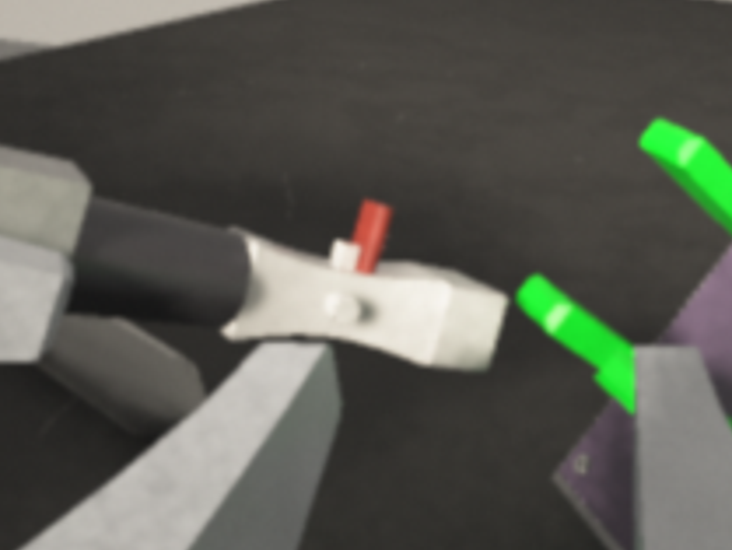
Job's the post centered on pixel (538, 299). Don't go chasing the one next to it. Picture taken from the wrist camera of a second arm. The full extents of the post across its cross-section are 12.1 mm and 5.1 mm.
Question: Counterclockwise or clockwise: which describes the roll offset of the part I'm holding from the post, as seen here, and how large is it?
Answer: Counterclockwise, 11.0°.

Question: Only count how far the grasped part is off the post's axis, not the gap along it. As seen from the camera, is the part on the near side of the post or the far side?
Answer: far

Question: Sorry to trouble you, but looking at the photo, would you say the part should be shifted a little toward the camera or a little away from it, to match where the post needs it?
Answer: toward

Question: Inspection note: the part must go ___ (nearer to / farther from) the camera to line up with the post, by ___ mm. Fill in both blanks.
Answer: Nearer to, 8.2 mm

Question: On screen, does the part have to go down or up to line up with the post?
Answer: Up

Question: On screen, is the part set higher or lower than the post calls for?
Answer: lower

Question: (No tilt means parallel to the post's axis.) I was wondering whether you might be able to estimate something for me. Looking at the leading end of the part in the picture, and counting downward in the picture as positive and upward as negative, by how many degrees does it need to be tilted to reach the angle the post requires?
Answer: +20.4°

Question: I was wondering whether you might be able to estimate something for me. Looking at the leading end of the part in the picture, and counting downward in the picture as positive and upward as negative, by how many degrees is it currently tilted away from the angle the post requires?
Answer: -20.4°

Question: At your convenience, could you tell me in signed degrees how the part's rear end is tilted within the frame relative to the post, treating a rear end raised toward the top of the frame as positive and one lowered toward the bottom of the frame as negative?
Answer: -20.4°

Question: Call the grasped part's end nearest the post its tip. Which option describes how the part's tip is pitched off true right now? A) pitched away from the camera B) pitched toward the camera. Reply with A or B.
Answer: B

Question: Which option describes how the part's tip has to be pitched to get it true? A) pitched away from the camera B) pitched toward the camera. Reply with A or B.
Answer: A

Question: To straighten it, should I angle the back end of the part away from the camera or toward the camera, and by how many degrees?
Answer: Toward the camera, 1.5 degrees
